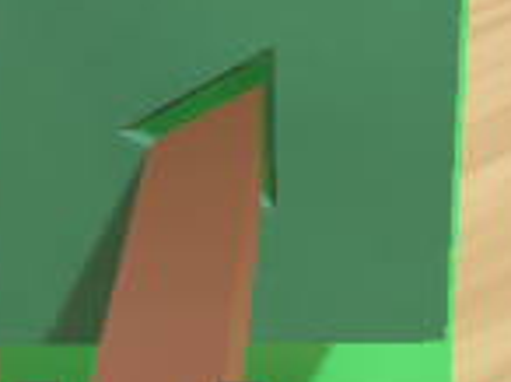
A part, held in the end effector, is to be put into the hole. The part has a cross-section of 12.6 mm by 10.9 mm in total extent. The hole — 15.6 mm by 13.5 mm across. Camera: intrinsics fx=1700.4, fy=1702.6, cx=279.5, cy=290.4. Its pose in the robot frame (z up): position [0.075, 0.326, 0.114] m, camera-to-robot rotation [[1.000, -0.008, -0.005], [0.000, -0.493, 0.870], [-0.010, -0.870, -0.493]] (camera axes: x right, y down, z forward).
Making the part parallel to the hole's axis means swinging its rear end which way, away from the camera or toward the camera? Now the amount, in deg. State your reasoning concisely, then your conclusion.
If it were straight, the part would be seen about 25° from end-on
It's seen about 25° from end-on
Its rear end leans 25 - 25 = 0°
Answer: 0°
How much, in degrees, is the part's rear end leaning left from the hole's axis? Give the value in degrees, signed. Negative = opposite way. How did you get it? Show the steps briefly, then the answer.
Tip at (224, 144)
30 mm back along its center line: (199, 295)
If it were straight, that would be at (213, 295)
The difference has a component of 13.9 px left
At about 12.04 px/mm, that's 13.9 / 12.04 = 1.2 mm
Its rear end leans asin(1.2 / 30) = 2° that way, so its tip points right
Answer: 2
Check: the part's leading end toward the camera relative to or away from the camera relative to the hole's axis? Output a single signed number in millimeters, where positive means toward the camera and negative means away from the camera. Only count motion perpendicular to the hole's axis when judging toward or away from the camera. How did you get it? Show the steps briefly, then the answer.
Tip at (224, 144), hole at (222, 131)
Gap along the axis ≈ 0.4 mm
Pushed straight in, it lands at (224, 142)
Its miss has a component of 10.7 px away from the camera
Scale that way ≈ 9.29 px/mm
Offset = 10.7 / 9.29 = 1.2 mm
Answer: -1.2
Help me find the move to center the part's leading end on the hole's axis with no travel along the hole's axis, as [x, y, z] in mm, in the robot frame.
[-0.2, 0.0, 1.2]
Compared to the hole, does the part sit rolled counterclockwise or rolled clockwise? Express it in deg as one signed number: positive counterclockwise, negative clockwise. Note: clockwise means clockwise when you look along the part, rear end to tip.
-1
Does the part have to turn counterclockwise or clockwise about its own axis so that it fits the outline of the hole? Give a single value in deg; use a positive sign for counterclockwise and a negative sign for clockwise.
1
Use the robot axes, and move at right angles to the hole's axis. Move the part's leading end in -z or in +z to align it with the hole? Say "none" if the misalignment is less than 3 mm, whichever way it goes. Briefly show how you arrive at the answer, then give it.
Move right ≈ -0.3 mm, along [1.00, 0.00, -0.09]
Move away from the camera ≈ -1.1 mm, along [-0.09, 0.00, -1.00]
z: -0.3 × -0.09 + -1.1 × -1.0 = 1.1 mm
Answer: none
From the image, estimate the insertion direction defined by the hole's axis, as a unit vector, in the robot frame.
[0.00, 1.00, 0.00]
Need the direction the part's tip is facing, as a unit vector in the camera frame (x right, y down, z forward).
[0.04, -0.49, 0.87]
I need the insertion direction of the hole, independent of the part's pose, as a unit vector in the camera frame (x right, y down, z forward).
[0.00, -0.49, 0.87]
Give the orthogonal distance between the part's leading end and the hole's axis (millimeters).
1.2 mm
